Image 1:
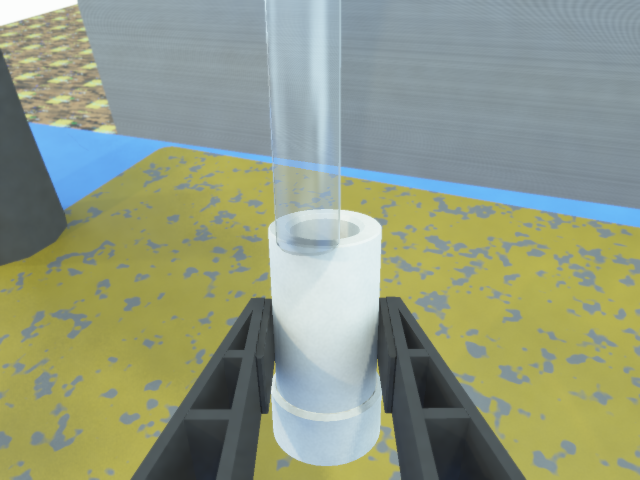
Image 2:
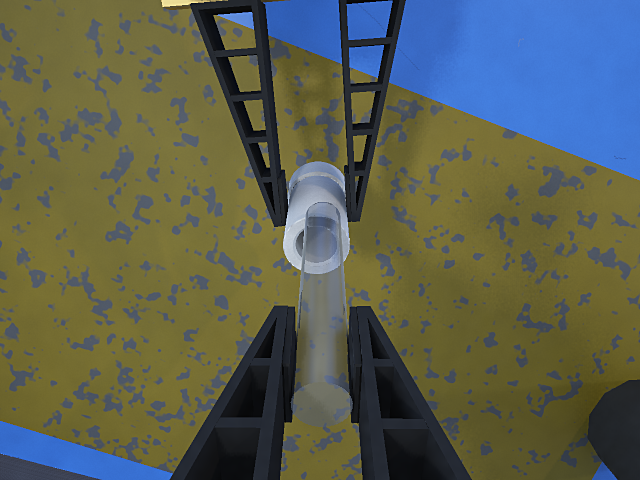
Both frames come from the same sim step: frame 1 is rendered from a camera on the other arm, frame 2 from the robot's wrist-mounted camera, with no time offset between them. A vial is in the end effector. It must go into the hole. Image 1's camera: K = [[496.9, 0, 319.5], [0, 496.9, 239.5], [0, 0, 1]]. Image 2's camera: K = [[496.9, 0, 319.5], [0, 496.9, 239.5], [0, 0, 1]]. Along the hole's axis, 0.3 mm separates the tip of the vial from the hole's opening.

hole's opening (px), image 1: [324, 225]
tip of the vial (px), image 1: [308, 244]
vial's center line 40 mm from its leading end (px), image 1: [303, 44]
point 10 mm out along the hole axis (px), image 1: [324, 185]
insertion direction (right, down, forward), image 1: [0.01, 0.93, 0.36]
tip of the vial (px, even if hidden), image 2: [322, 216]
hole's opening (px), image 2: [316, 246]
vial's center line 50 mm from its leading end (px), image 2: [322, 288]
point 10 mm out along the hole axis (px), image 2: [315, 258]
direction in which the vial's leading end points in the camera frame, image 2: [0.01, -0.47, 0.88]
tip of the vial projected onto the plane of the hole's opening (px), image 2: [322, 216]
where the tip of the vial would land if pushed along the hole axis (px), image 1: [308, 246]
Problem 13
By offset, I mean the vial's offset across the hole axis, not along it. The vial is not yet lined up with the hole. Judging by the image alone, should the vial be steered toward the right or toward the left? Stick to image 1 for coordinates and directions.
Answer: Toward the right
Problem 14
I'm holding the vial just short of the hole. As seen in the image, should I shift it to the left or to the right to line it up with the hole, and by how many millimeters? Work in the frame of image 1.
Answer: To the right, 3.8 mm
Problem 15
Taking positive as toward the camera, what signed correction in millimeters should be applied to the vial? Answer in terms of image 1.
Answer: -13.1 mm
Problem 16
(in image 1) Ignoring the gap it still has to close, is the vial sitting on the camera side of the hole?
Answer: Yes
